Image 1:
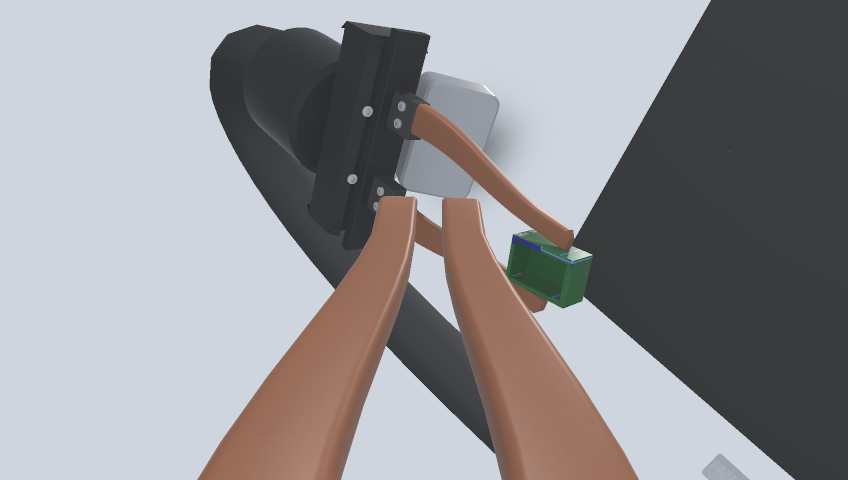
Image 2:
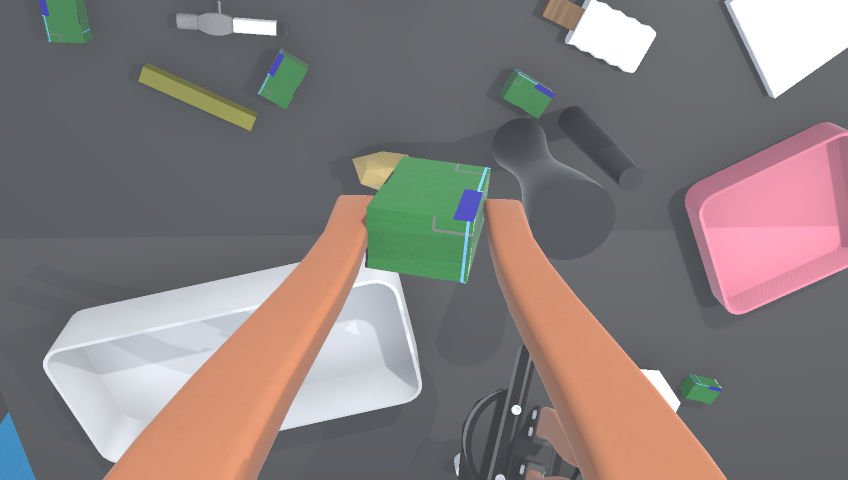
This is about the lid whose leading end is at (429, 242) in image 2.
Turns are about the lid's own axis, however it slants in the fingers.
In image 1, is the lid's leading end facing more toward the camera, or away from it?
Toward
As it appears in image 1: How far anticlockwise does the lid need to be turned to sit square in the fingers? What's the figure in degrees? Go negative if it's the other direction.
-10.3
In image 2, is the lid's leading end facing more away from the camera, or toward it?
Away
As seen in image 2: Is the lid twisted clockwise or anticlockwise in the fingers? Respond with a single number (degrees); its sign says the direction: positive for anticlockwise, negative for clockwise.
-10.3
